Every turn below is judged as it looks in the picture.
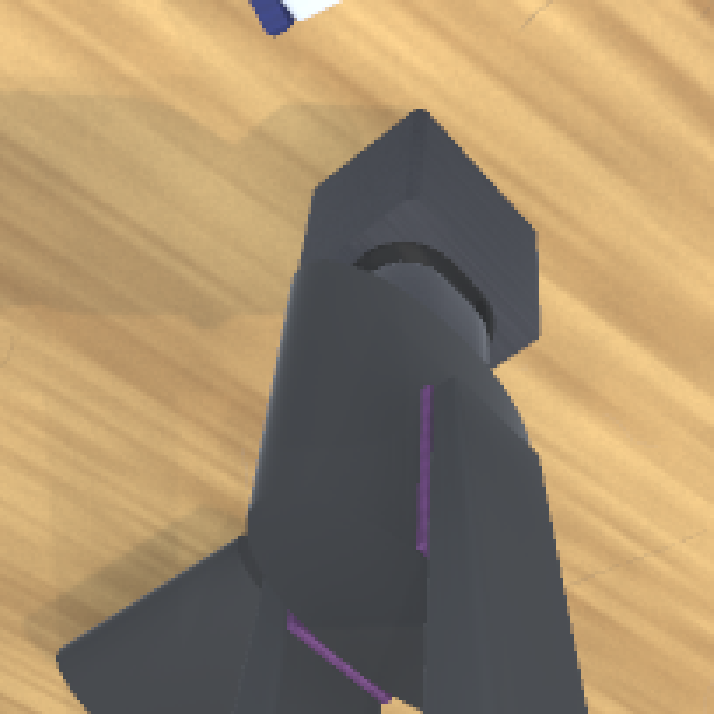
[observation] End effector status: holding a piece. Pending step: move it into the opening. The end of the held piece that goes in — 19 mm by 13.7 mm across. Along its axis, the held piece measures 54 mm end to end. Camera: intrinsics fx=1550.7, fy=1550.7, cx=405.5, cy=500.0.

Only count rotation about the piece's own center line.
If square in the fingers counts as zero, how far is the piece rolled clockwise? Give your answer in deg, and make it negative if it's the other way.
0
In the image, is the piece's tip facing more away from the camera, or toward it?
Away
